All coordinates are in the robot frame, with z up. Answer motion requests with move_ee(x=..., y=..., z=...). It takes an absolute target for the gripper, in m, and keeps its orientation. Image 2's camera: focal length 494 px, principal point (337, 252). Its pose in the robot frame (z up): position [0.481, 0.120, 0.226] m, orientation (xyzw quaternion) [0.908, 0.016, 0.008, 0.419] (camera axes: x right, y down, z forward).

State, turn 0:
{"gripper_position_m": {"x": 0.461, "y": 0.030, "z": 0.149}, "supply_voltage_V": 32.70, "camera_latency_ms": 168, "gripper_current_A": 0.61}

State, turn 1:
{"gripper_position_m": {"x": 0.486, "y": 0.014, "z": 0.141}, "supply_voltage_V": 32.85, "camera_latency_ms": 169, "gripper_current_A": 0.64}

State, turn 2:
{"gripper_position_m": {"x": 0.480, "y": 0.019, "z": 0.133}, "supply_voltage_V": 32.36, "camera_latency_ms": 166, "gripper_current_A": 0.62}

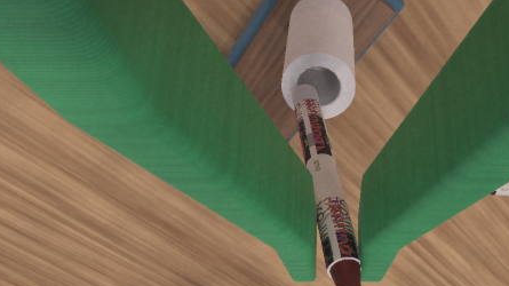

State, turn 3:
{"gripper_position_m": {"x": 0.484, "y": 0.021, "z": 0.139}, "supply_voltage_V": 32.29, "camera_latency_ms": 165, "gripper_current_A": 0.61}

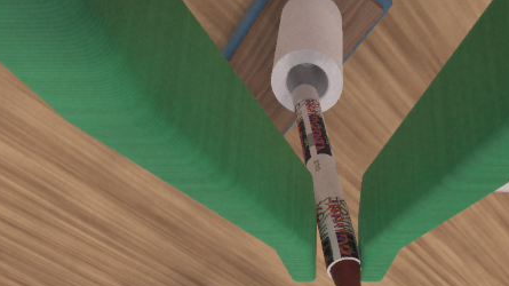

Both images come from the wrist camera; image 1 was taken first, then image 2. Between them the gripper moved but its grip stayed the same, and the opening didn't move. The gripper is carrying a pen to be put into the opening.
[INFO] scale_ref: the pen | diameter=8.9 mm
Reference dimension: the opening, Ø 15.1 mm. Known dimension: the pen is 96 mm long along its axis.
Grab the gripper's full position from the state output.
{"x": 0.484, "y": 0.021, "z": 0.139}
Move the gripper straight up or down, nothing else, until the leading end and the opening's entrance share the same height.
move_ee(x=0.484, y=0.021, z=0.131)
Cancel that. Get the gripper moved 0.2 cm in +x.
move_ee(x=0.486, y=0.021, z=0.139)
